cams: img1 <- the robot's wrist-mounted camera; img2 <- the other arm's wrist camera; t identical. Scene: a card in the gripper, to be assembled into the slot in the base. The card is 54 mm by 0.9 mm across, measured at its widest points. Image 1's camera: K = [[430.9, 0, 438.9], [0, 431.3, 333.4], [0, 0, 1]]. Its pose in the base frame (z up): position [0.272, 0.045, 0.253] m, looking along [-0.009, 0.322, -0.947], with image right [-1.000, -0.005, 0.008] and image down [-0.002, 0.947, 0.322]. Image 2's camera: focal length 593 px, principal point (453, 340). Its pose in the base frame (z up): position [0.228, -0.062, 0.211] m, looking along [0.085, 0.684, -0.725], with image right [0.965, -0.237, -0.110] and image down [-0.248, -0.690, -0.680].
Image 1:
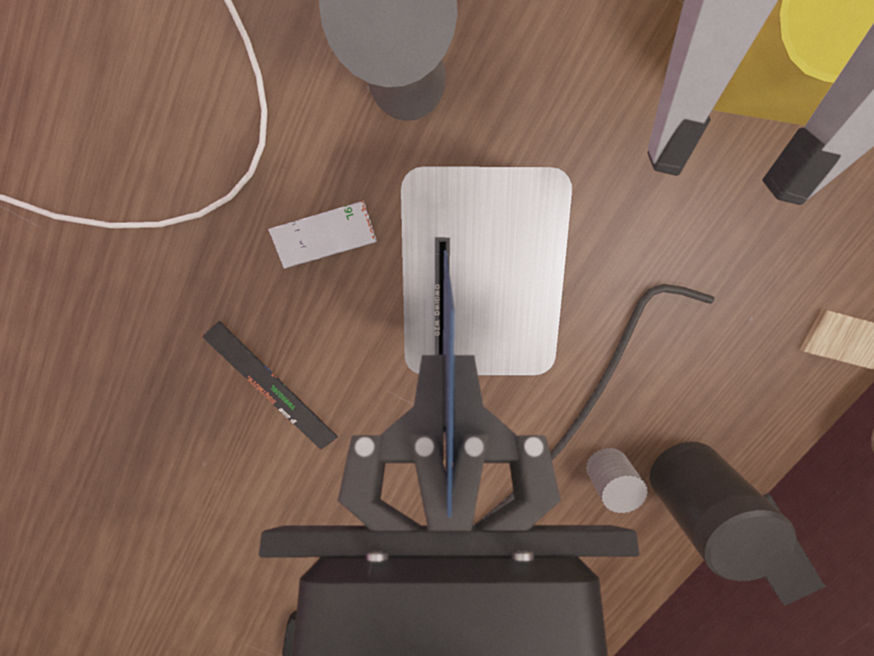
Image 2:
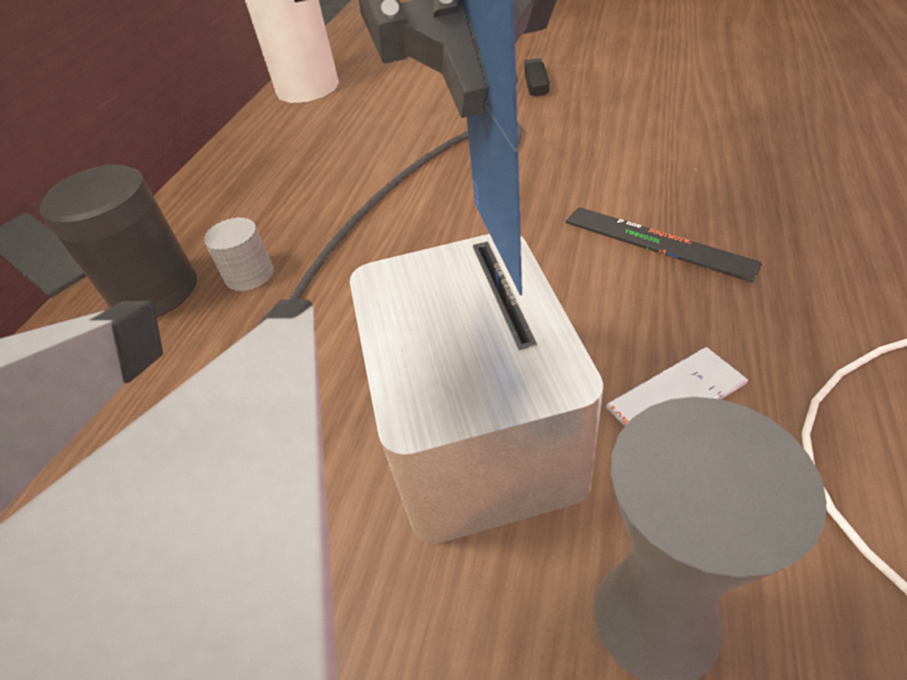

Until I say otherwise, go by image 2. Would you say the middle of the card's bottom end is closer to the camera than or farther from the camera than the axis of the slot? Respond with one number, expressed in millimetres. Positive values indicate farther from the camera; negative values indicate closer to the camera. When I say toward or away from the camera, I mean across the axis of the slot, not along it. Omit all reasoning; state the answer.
0
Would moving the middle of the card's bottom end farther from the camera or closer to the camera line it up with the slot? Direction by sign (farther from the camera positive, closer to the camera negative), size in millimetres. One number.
0
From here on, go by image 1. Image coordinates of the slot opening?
(442, 304)
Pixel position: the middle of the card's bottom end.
(444, 317)
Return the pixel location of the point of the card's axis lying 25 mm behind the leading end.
(445, 337)
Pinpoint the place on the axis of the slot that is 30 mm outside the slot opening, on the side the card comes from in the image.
(443, 324)
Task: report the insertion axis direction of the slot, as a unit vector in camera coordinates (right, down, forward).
[-0.01, -0.32, 0.95]
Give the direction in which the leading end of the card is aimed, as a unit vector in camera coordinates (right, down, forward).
[0.00, -0.32, 0.95]
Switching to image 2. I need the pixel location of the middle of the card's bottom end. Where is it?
(496, 245)
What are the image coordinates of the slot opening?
(501, 289)
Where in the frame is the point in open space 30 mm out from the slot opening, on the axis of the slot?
(497, 222)
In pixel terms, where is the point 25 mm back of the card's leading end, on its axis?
(492, 182)
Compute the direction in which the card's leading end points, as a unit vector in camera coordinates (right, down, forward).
[0.11, 0.68, 0.72]
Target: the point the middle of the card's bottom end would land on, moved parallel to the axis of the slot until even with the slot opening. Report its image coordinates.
(499, 290)
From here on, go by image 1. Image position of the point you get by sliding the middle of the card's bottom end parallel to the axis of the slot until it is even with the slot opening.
(443, 304)
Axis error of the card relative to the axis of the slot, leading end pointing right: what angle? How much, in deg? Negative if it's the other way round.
0
